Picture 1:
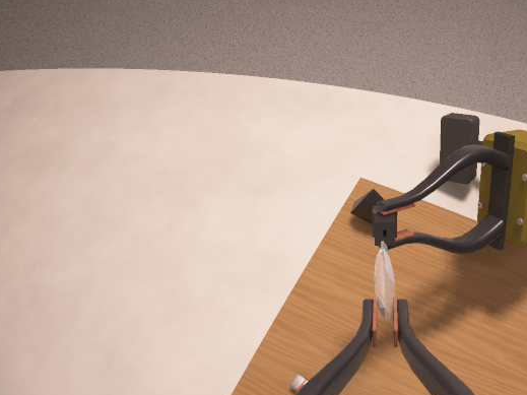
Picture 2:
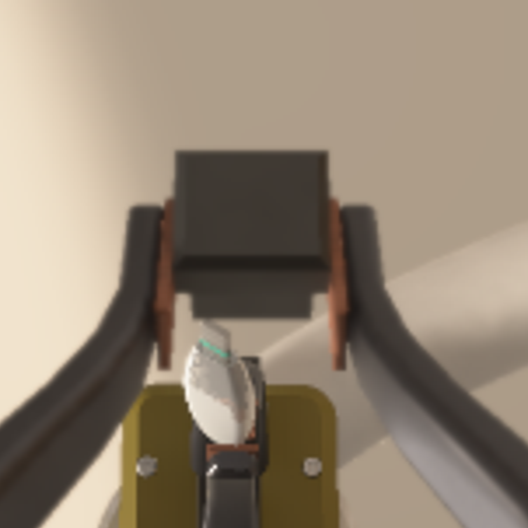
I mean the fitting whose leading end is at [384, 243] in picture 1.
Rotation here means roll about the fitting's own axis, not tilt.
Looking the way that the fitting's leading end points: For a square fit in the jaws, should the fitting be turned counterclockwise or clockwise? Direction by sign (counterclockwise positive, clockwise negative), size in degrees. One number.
-32
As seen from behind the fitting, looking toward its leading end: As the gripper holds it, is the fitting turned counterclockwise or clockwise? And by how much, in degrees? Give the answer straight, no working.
32 deg counterclockwise
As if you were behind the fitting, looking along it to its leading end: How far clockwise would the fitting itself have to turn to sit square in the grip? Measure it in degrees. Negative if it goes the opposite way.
32
